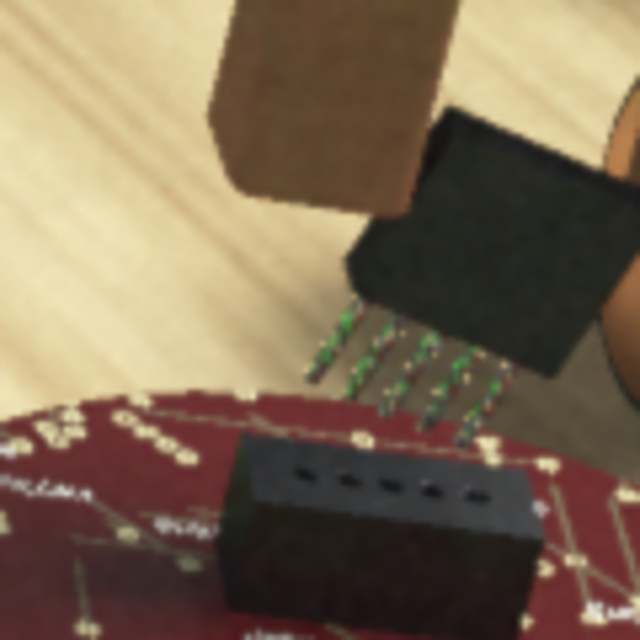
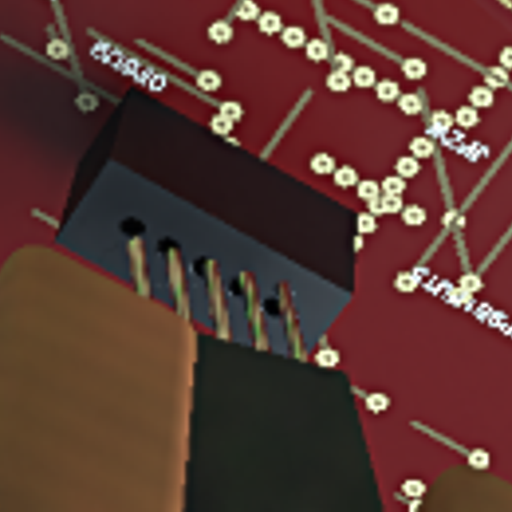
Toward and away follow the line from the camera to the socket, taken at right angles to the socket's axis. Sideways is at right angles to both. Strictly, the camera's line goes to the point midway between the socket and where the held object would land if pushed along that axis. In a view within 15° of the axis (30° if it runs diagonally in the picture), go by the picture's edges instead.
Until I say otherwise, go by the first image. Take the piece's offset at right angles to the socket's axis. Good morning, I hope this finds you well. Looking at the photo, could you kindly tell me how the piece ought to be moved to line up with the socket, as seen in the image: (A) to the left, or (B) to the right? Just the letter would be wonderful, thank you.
B
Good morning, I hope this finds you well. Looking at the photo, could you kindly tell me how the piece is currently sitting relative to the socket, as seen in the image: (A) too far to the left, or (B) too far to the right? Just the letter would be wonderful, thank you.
A
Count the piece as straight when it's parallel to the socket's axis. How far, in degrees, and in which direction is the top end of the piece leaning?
17° to the right
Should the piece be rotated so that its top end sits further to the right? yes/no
no
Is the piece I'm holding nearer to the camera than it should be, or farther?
It's farther than it should be.
